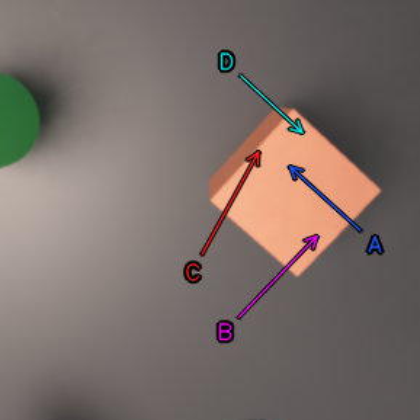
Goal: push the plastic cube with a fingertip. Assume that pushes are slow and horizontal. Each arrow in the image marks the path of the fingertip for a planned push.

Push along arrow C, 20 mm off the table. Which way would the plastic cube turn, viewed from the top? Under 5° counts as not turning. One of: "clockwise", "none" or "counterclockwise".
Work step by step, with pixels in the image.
The push goes from (202, 254) to (258, 152).
In the image, it goes mostly up.
The center of mass is at (285, 185).
The push's line passes left of the center of mass.
Pushing up, left of the center of mass, turns it clockwise.
Answer: clockwise
